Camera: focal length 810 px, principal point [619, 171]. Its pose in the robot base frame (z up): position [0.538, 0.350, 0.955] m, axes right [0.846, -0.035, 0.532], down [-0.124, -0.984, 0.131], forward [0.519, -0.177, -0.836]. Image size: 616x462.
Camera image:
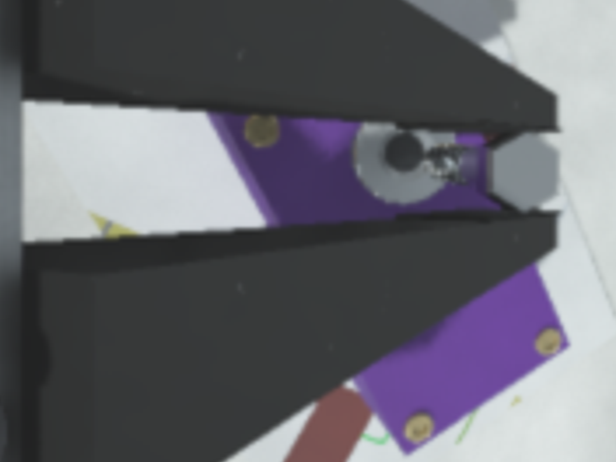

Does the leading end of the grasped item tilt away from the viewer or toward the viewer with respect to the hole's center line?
Away
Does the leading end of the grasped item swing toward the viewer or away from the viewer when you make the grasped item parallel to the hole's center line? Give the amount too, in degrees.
Toward, 6°
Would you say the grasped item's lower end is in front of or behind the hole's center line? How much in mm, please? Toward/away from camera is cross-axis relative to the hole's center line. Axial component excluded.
Behind, 3.9 mm
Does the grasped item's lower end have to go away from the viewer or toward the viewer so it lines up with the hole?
Toward
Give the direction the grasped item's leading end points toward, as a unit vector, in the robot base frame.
[0.07, -0.10, -0.99]
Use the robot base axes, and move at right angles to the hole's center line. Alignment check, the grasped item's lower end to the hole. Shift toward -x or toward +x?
-x
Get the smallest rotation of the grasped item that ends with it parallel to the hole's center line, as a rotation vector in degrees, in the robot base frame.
[5, 4, 0]
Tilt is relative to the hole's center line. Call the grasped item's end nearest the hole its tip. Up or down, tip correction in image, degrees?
Up 3°
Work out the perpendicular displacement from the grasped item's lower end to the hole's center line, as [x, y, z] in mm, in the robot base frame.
[-3.8, 1.0, 0.0]
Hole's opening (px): [407, 153]
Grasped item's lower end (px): [441, 161]
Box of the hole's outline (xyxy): [386, 132, 427, 173]
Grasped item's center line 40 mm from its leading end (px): [507, 169]
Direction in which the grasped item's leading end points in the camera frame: [-0.47, -0.04, 0.88]
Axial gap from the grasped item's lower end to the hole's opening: 10.7 mm
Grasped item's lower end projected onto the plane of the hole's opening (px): [424, 155]
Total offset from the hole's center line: 3.9 mm
